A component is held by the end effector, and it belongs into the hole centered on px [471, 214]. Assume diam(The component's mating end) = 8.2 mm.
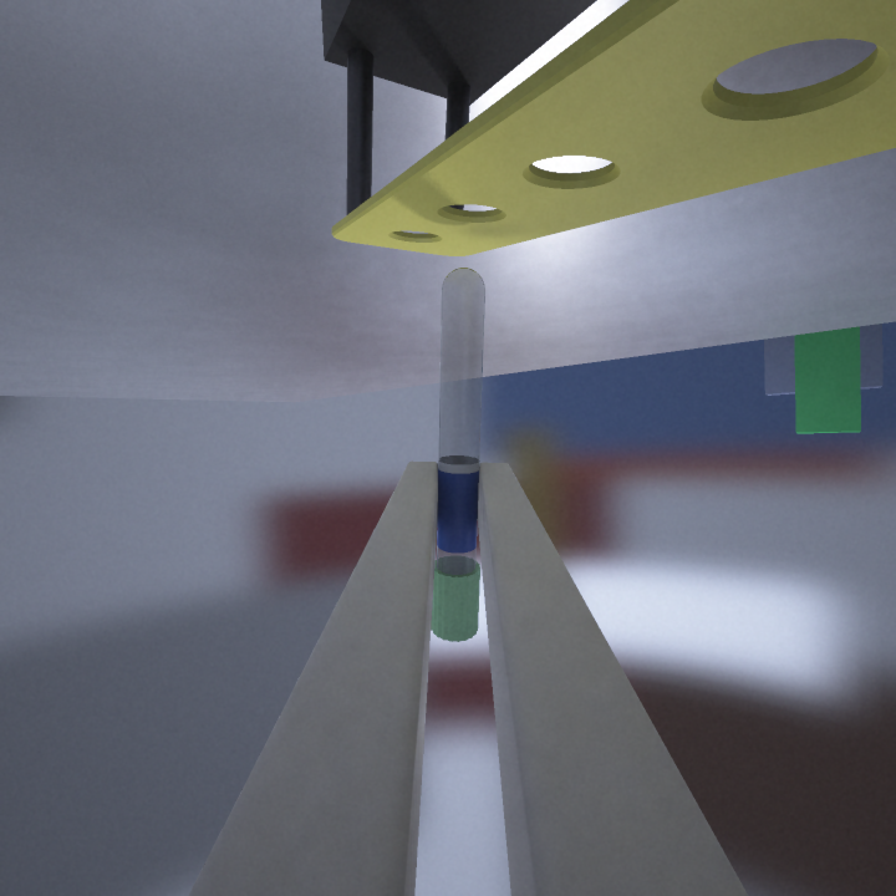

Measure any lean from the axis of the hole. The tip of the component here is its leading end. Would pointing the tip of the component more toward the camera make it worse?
No
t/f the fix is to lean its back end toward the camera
false
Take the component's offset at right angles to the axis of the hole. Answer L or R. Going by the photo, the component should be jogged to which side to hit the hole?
R
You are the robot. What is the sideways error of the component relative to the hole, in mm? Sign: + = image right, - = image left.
-1 mm
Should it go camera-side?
Yes.
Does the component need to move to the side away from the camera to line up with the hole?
No
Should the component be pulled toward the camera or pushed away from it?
pulled
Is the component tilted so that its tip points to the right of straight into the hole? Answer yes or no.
no
